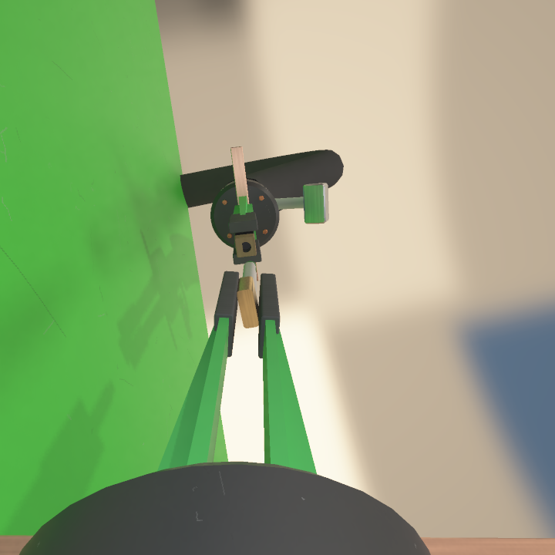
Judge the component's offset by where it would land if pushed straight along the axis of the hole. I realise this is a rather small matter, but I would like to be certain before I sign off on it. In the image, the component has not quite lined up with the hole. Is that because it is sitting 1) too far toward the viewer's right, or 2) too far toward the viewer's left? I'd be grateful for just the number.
1
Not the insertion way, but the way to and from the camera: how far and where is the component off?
2.7 mm too far from the camera
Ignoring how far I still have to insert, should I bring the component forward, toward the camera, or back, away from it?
I should bring it forward.
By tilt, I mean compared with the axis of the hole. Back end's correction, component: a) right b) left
a
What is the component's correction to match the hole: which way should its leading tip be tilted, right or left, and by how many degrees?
Left, 3 degrees
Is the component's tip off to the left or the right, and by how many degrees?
The right, 3°
